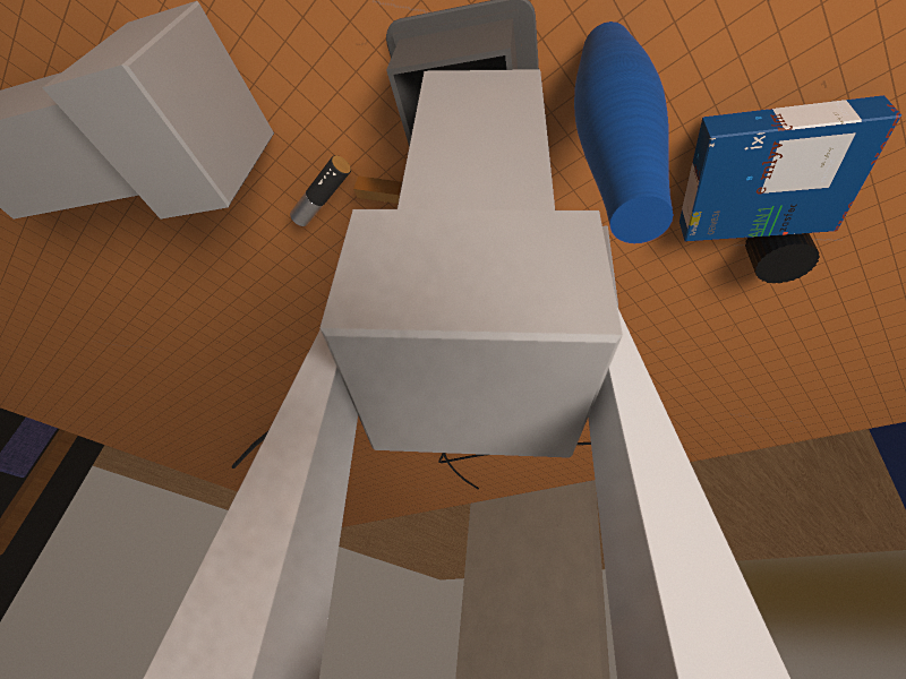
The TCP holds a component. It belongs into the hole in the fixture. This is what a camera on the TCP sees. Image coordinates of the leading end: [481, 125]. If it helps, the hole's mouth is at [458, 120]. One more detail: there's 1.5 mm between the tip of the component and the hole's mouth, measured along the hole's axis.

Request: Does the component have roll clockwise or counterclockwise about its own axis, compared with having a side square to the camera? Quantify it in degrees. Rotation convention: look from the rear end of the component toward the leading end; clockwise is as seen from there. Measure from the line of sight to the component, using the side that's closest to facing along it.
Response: Counterclockwise, 2°

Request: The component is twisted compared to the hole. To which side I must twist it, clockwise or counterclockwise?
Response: Counterclockwise

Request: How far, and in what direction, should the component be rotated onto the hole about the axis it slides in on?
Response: 10 degrees counterclockwise

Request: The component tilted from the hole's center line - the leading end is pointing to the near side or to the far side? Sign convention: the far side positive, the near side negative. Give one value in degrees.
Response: -1

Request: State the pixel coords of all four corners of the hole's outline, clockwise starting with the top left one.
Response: [393, 74], [505, 55], [516, 161], [421, 172]

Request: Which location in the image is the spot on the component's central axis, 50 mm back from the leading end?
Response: [477, 215]

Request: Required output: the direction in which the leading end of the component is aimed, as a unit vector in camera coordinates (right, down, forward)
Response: [0.06, -0.81, 0.59]

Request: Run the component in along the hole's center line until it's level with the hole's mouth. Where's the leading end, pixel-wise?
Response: [481, 123]

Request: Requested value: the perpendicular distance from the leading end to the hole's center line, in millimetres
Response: 8 mm
